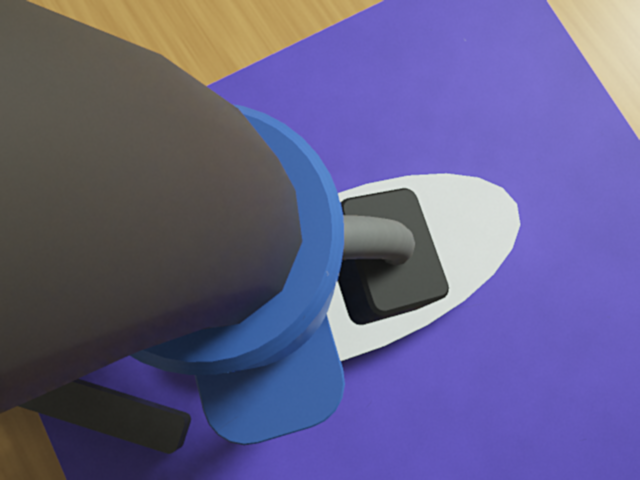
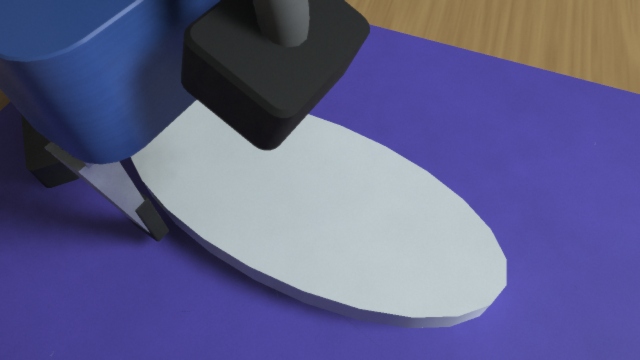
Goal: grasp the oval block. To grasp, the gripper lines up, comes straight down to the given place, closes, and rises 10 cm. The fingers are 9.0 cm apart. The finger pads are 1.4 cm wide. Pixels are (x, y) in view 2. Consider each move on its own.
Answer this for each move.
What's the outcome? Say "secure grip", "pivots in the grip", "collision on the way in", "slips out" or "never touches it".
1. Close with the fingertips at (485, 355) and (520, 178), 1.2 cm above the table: slips out
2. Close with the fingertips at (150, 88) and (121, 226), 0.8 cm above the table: slips out
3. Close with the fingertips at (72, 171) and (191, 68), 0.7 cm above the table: collision on the way in
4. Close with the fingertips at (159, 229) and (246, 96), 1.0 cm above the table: secure grip
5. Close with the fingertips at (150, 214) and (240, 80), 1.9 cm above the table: never touches it
